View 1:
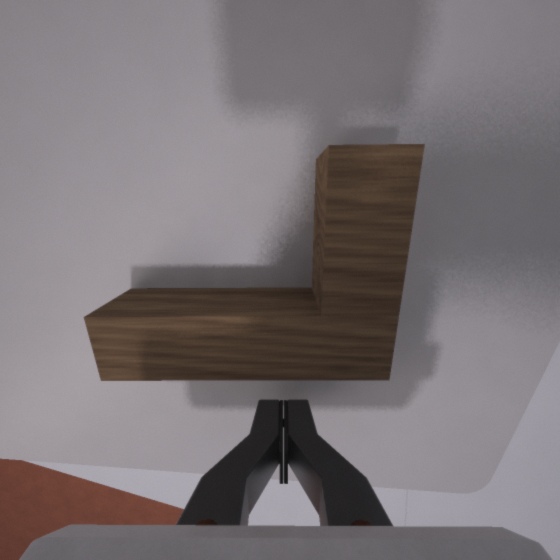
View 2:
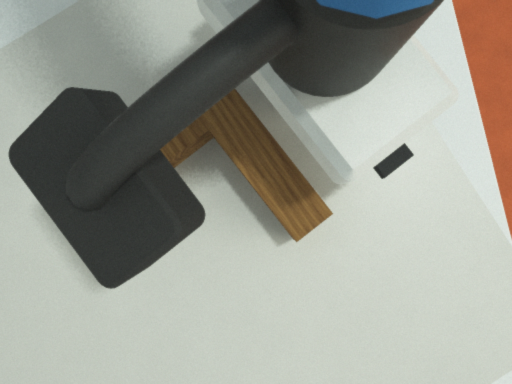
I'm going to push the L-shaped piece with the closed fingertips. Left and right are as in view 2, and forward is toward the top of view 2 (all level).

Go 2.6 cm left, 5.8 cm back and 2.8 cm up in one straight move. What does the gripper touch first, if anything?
The L-shaped piece
